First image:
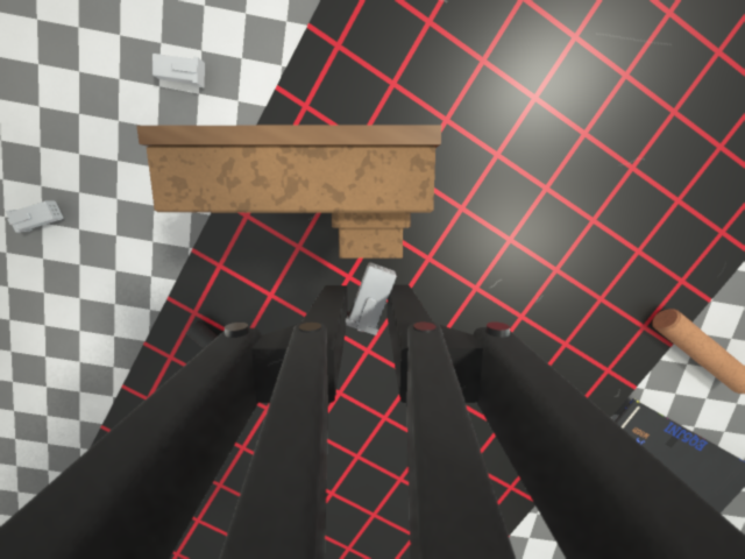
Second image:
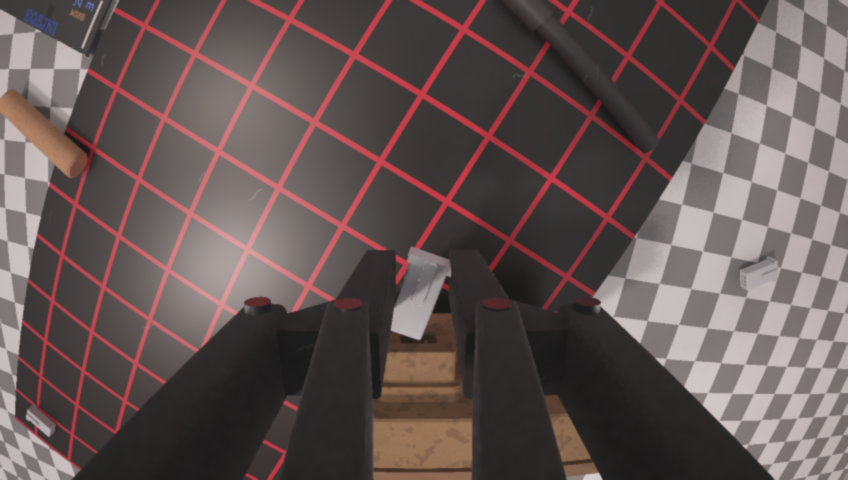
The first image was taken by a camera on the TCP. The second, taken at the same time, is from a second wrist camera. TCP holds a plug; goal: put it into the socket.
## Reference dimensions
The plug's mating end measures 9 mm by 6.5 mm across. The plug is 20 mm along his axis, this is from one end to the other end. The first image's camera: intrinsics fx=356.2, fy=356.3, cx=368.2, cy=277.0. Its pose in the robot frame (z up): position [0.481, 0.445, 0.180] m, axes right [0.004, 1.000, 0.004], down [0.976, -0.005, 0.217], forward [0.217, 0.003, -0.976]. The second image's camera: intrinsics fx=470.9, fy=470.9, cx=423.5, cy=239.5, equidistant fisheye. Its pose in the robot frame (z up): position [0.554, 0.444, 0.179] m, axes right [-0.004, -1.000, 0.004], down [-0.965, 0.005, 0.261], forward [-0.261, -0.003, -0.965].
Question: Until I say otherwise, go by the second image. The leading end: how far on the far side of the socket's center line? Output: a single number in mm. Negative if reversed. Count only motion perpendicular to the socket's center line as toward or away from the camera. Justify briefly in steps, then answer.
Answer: The second image: leading end at [403, 329], socket at [418, 337]
The first image: leading end at [382, 268], socket at [370, 253]
Let g be the gap along the axis, d the offset away from the second image's camera, and s the offset to the right in the second image
s ≈ -3.7 mm
In the second image it looks 2.0 mm out along the axis: 0.89 g + 0.45 d + 0.01 s = 2.0
In the first image it looks 4.6 mm out along the axis: 0.99 g - 0.15 d = 4.6
Solving: g = 4.1 mm, d = -3.6 mm
Final answer: -3.6

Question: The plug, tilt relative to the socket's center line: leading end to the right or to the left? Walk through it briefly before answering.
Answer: Leading end at [403, 329]
10 mm back along its center line: [417, 294]
If it were straight, that would be at [403, 292]
The difference has a component of 14.3 px to the right
At about 4.13 px/mm, that's 14.3 / 4.13 = 3.5 mm
Its tail end leans asin(3.5 / 10) = 20° that way, so its leading end points to the left
Final answer: left
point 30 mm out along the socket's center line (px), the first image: [370, 343]
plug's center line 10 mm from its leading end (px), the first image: [371, 297]
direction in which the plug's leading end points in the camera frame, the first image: [0.35, -0.91, -0.22]
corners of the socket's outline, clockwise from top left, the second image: [401, 331], [435, 331], [436, 343], [399, 343]
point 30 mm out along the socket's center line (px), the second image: [417, 224]
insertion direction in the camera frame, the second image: [0.00, 0.97, 0.26]
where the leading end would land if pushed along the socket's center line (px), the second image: [403, 343]
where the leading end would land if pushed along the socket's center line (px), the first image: [382, 255]

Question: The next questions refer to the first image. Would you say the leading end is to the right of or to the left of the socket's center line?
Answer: right
